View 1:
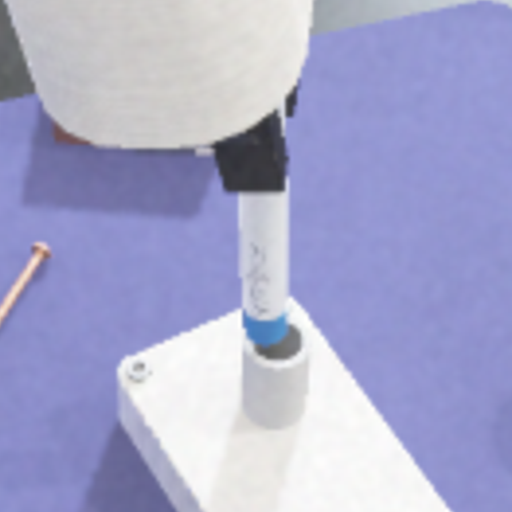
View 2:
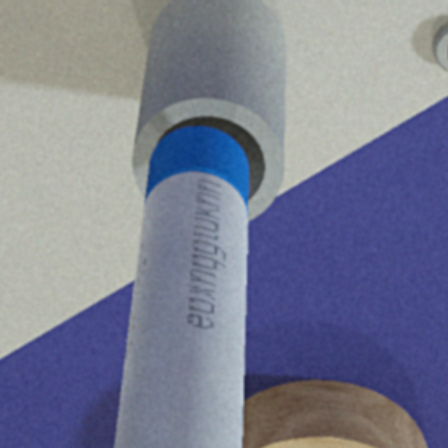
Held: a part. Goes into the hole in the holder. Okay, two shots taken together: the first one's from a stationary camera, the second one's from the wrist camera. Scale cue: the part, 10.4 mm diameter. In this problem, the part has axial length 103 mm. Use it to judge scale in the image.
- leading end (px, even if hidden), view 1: (265, 330)
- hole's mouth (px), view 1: (277, 340)
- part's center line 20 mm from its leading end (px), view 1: (264, 275)
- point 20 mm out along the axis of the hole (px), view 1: (280, 287)
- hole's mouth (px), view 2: (208, 166)
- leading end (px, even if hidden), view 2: (199, 166)
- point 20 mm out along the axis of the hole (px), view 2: (199, 276)
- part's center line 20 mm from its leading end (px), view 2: (191, 272)
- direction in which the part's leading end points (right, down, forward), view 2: [0.00, -0.64, 0.76]
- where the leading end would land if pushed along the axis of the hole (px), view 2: (201, 143)
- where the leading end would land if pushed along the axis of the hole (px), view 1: (265, 341)

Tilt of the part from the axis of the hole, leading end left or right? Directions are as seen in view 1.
right

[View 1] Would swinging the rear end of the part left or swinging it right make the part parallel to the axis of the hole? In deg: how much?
right, 3°

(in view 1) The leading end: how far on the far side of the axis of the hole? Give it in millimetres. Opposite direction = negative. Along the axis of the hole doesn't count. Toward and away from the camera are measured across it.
-1

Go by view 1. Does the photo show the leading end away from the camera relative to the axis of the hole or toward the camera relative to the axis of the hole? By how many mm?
toward, 1 mm

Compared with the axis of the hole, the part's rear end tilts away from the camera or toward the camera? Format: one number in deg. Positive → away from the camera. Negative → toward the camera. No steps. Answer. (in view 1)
1

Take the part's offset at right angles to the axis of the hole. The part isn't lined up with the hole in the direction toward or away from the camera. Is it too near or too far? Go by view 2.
Too near

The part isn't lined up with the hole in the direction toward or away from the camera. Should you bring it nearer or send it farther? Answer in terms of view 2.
Farther
